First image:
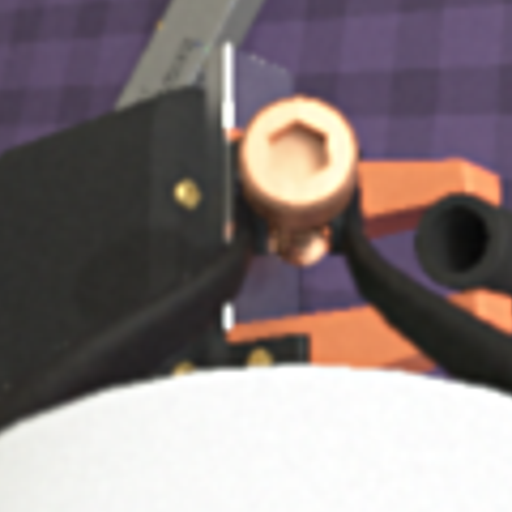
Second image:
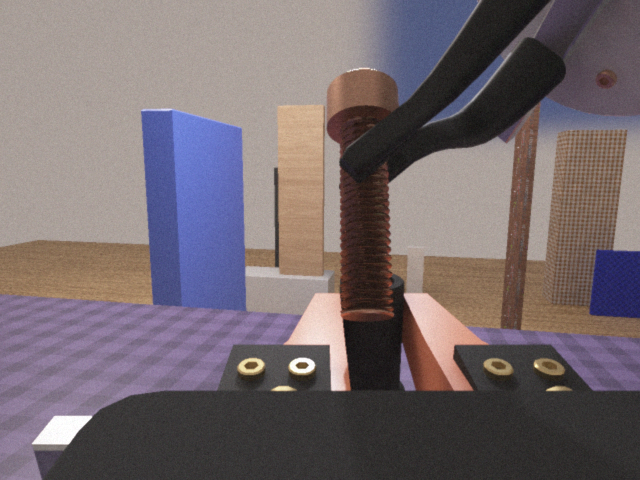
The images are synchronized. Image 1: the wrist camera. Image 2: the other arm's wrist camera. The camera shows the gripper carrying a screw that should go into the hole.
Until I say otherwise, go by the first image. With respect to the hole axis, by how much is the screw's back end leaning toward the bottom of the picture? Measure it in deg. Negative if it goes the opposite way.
-13

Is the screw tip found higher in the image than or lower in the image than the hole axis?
Lower

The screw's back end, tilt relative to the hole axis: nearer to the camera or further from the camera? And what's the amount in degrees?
31° nearer

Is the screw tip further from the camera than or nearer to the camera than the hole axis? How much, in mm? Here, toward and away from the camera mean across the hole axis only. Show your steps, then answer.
The first image: leading end at (298, 238), hole at (457, 239)
The second image: leading end at (367, 317), hole at (372, 279)
Let g be the gap along the axis, d the offset away from the first image's camera, and s the offset downward in the first image
s ≈ 8.9 mm
In the first image it looks 25.2 mm out along the axis: 0.45 g + 0.89 d - 0.05 s = 25.2
In the second image it looks -6.9 mm out along the axis: 0.95 g - 0.31 d - 0.11 s = -6.9
Solving: g = 2.7 mm, d = 27.4 mm
=> 27.4 mm further

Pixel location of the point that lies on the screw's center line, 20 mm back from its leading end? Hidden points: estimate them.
(298, 210)

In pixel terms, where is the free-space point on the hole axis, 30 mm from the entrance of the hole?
(363, 199)

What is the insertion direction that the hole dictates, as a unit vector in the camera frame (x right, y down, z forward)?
[0.55, 0.30, 0.78]

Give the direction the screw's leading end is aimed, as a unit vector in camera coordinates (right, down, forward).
[0.00, 0.37, 0.93]

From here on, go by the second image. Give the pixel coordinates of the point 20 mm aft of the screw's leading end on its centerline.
(364, 215)

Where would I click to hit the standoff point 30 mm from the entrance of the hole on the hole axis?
(375, 155)

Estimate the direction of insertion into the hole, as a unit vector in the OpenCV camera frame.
[0.00, 0.97, 0.25]

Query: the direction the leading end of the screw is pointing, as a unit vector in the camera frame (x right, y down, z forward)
[-0.01, 0.94, -0.33]

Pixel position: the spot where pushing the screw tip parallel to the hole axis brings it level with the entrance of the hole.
(366, 330)

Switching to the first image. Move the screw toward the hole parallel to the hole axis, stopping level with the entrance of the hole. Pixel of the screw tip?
(307, 241)
